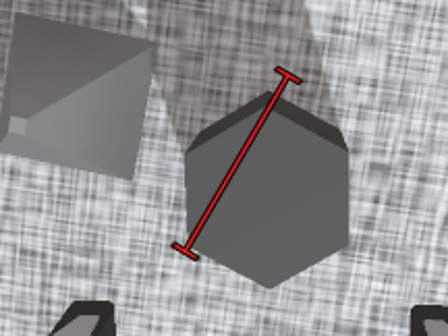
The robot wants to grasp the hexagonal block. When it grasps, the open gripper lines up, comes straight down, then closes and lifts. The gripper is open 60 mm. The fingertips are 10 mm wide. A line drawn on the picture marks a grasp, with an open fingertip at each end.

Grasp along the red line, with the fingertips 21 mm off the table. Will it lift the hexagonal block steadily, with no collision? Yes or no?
Yes
